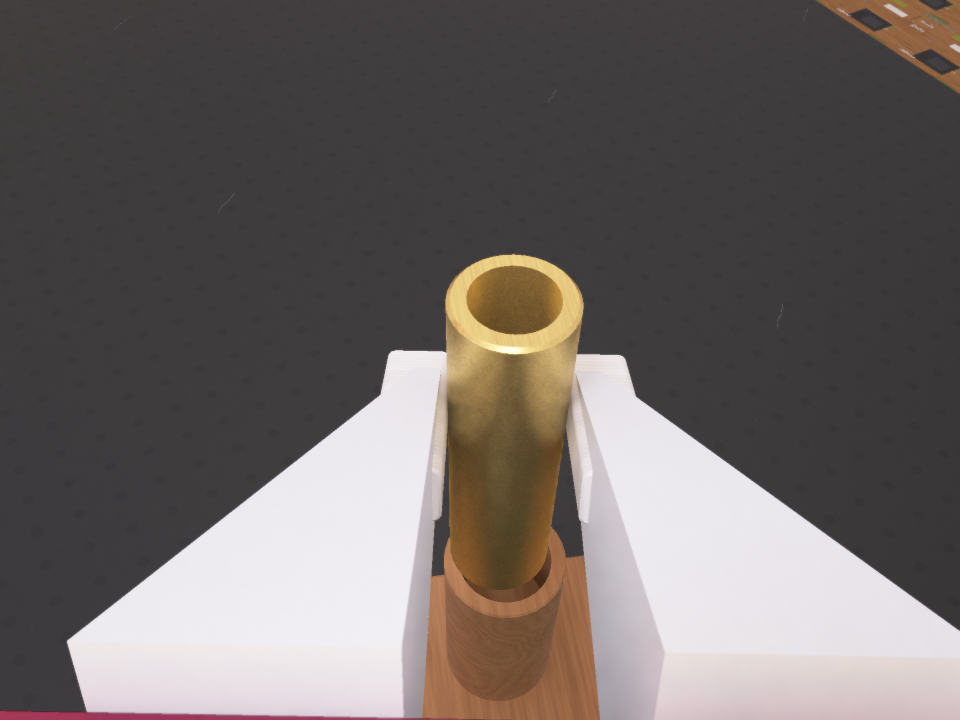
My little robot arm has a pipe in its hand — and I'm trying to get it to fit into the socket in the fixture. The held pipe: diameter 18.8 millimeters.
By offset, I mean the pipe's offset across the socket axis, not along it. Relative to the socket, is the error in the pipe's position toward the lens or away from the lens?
Toward the lens
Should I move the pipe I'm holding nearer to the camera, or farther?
I should move it farther.
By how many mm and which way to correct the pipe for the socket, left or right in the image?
1.5 mm right
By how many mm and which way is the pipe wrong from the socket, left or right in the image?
1.5 mm left
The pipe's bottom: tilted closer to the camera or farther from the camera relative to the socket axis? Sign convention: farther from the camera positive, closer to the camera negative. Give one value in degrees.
-1
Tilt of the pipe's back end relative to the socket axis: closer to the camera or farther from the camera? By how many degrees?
Farther, 1°
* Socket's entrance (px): (505, 558)
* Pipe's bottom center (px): (498, 545)
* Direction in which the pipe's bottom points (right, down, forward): [-0.02, 0.65, 0.76]
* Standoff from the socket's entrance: 21.7 mm
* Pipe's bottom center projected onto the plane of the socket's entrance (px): (495, 593)
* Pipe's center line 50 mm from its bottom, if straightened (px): (509, 385)
